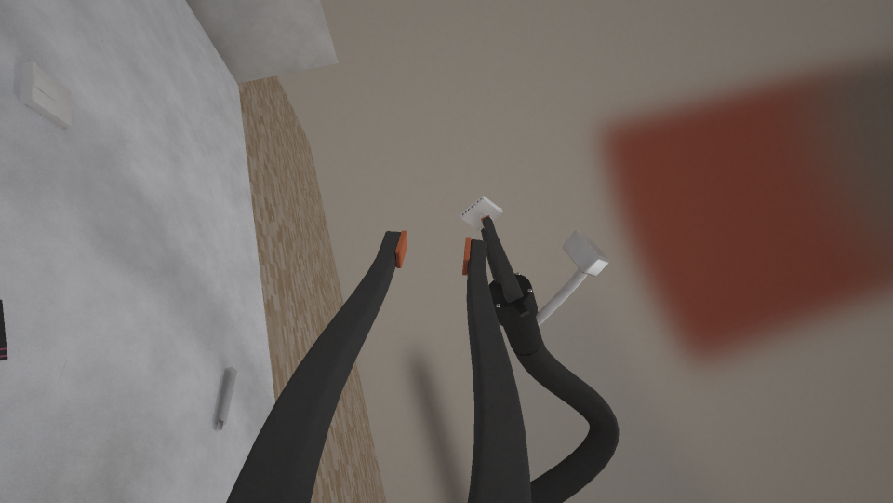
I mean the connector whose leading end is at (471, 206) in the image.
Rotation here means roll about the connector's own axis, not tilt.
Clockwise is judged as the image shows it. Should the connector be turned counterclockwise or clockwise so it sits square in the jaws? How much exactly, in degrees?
17 deg counterclockwise
